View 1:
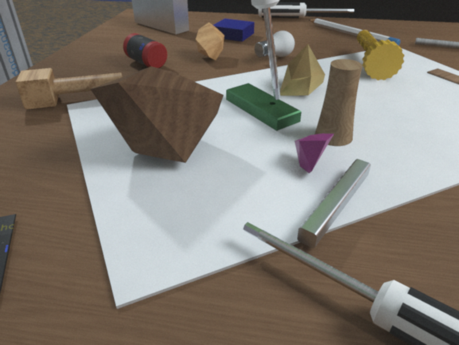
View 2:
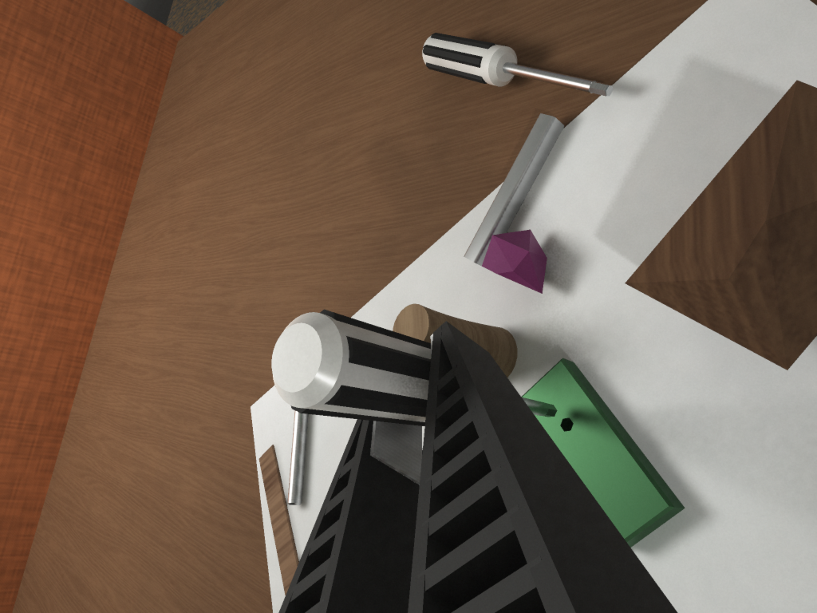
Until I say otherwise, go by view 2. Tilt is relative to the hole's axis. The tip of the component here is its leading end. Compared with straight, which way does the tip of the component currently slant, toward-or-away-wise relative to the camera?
Away from the camera
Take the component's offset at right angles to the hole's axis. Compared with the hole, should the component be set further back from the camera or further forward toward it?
Further forward
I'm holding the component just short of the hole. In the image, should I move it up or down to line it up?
down
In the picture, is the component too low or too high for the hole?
It's too high in the picture.
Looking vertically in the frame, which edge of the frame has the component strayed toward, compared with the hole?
The top edge
